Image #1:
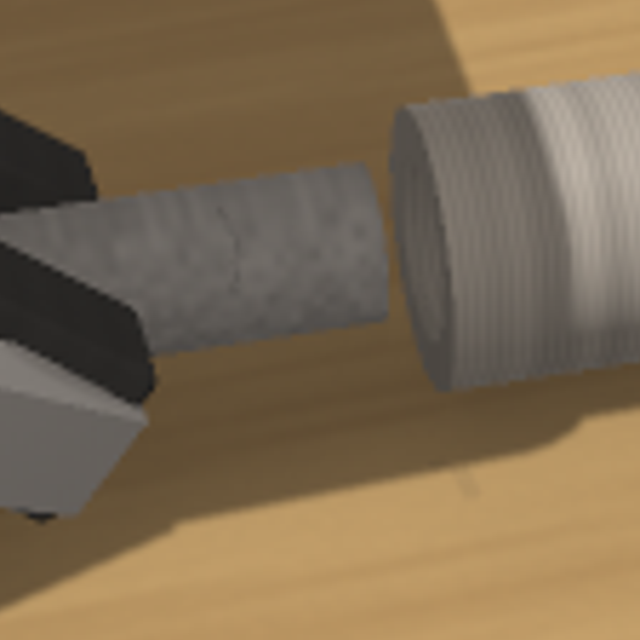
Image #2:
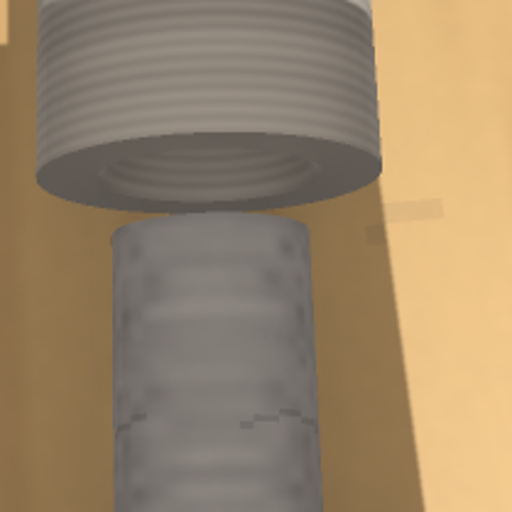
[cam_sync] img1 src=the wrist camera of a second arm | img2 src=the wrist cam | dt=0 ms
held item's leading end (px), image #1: (371, 242)
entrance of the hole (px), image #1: (421, 250)
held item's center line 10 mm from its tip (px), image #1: (124, 279)
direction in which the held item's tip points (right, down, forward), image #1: [0.97, -0.17, 0.15]
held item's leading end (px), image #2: (210, 233)
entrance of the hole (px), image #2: (209, 176)
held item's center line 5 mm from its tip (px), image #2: (215, 396)
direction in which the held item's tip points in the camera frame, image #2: [-0.03, -0.92, 0.40]
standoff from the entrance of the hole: 2 mm
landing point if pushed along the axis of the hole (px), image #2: (208, 171)
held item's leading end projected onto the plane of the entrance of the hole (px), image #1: (421, 235)

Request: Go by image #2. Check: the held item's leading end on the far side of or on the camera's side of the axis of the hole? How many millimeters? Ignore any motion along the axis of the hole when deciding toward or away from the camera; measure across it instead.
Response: camera's side, 1 mm

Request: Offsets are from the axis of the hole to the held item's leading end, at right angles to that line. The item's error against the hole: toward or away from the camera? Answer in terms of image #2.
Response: Toward

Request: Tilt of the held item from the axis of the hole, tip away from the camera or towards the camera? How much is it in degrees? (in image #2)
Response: 0 deg

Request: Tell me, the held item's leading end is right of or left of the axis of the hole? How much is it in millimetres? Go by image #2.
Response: 0 mm

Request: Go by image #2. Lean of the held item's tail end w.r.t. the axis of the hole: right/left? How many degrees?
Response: 0 deg

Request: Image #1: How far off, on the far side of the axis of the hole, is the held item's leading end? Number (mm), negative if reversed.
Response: 0

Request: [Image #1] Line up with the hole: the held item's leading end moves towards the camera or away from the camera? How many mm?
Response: 0 mm
